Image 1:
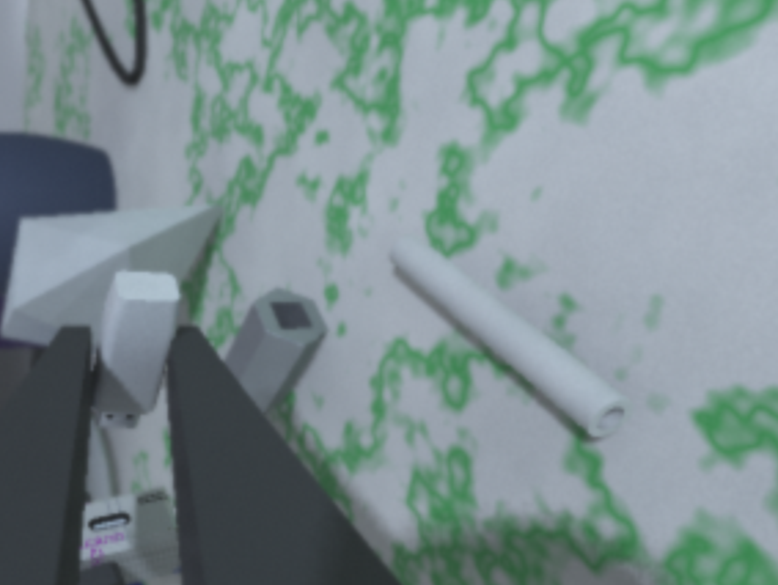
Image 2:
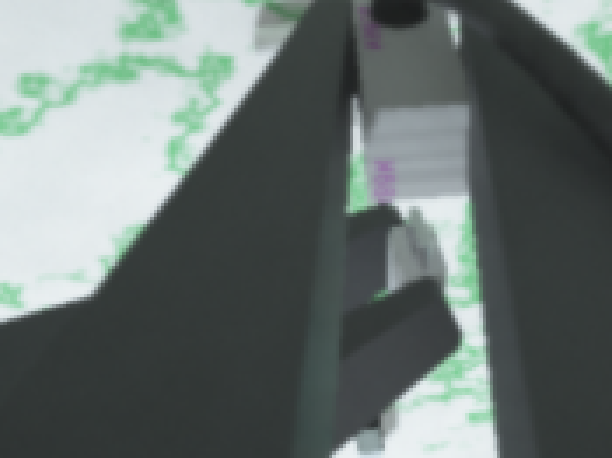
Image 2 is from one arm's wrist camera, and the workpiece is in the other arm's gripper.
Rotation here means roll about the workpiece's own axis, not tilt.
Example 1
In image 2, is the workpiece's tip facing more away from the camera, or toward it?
toward
